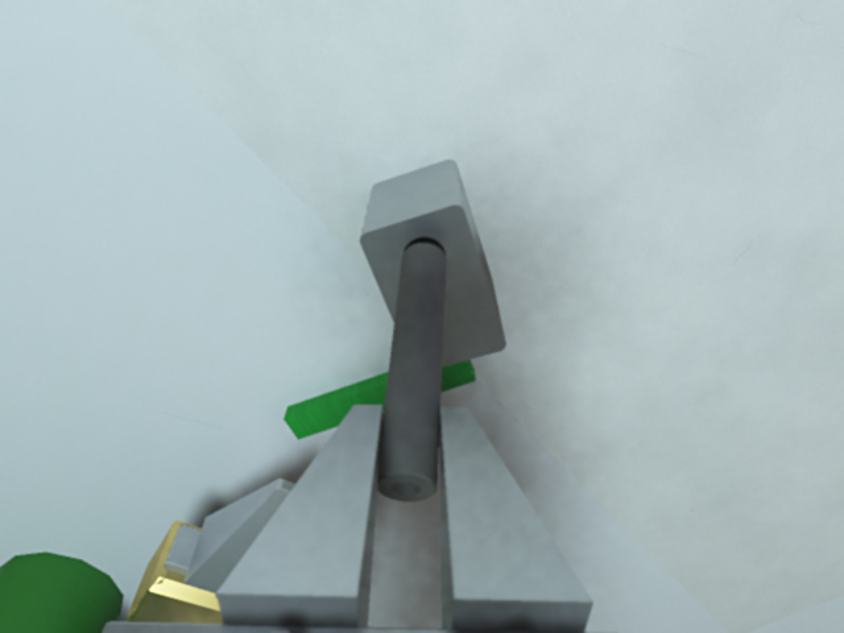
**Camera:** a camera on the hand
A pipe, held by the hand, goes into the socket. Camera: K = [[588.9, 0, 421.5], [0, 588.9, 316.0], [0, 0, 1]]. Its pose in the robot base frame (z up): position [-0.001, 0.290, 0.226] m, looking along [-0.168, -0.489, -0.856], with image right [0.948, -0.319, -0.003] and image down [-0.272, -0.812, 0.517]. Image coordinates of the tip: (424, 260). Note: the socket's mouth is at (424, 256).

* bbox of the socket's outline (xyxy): [402, 236, 445, 276]
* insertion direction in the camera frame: [0.00, -0.52, 0.86]
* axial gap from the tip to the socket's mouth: 9.6 mm
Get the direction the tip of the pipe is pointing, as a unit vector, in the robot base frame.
[0.14, 0.24, -0.96]
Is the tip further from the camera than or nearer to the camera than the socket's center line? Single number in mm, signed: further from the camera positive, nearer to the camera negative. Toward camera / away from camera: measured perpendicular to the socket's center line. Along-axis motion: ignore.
-3.3
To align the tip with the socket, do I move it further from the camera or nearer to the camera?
further
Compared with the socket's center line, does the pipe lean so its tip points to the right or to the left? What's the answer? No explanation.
right
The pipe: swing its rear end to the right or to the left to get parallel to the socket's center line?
right
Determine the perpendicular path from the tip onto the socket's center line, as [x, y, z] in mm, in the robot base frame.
[-1.0, -3.2, 0.0]
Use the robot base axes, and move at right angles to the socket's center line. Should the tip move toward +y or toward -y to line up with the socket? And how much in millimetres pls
3.2 mm -y
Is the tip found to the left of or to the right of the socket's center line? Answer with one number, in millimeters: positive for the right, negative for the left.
-0.1
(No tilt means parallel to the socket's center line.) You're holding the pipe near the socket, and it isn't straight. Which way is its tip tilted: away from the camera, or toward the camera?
toward
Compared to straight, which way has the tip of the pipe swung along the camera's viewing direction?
Toward the camera
